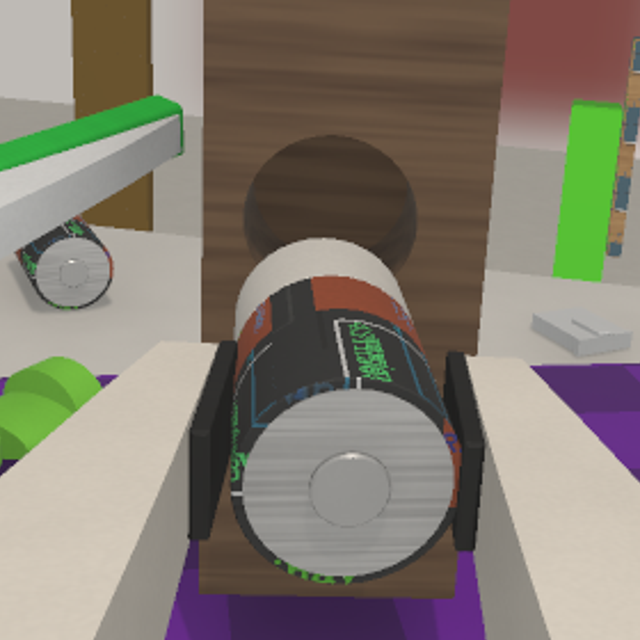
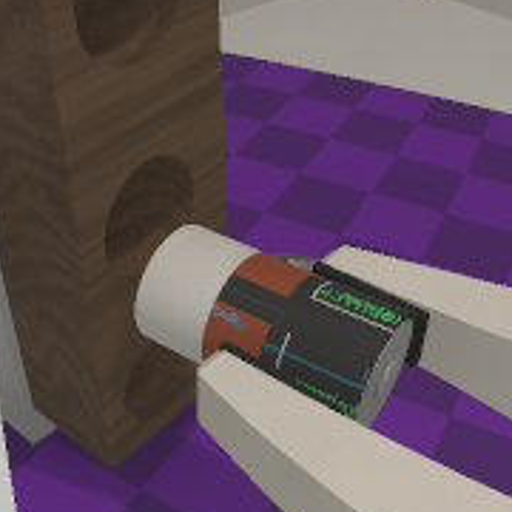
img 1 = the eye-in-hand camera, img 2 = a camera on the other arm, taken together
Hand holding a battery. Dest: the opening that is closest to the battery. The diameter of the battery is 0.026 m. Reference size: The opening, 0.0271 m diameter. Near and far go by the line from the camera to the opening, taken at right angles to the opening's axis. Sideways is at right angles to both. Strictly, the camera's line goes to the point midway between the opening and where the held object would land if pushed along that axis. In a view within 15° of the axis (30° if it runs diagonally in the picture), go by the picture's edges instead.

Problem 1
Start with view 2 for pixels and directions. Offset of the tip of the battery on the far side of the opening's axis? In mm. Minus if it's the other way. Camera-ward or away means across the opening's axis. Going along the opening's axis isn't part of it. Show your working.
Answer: View 2: tip at (172, 281), opening at (151, 216)
View 1: tip at (320, 318), opening at (330, 221)
Let g be the gap along the axis, d the offset away from view 2's camera, and s the offset downward in view 2
s ≈ 10.0 mm
In view 2 it looks 10.2 mm out along the axis: 0.81 g + 0.58 d - 0.02 s = 10.2
In view 1 it looks -1.5 mm across the axis (right is positive): 0.64 d - 0.77 s = -1.5
Solving: g = 5.9 mm, d = 9.7 mm
Final answer: +9.7

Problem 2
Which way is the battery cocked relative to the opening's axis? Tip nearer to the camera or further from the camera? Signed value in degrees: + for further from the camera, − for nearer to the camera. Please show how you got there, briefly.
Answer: Tip at (172, 281)
50 mm back along its center line: (384, 378)
If it were straight, that would be at (375, 388)
The difference has a component of 4.3 px further from the camera
At about 1.36 px/mm, that's 4.3 / 1.36 = 3.2 mm
Its back end leans asin(3.2 / 50) = 4° that way, so its tip points nearer to the camera
Final answer: -4

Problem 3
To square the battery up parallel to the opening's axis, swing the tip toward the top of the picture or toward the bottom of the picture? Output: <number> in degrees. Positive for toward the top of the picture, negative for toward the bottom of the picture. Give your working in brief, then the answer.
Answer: Tip at (172, 281)
50 mm back along its center line: (384, 378)
If it were straight, that would be at (375, 388)
The difference has a component of 12.3 px toward the top of the picture
At about 5.51 px/mm, that's 12.3 / 5.51 = 2.2 mm
Its back end leans asin(2.2 / 50) = 3° that way, so its tip points toward the bottom of the picture
Final answer: +3

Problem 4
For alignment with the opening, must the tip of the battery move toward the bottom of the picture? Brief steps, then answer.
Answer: Tip at (172, 281), opening at (151, 216)
Gap along the axis ≈ 5.9 mm
Pushed straight in, it lands at (152, 270)
Its miss has a component of 47.1 px toward the bottom of the picture
Scale that way ≈ 4.72 px/mm
Offset = 47.1 / 4.72 = 10.0 mm
Final answer: no
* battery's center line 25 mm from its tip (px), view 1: (332, 388)
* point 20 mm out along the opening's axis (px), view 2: (227, 253)
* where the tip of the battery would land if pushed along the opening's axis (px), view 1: (321, 304)

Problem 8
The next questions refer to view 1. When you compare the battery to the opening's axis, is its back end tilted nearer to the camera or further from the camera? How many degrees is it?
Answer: further, 1°
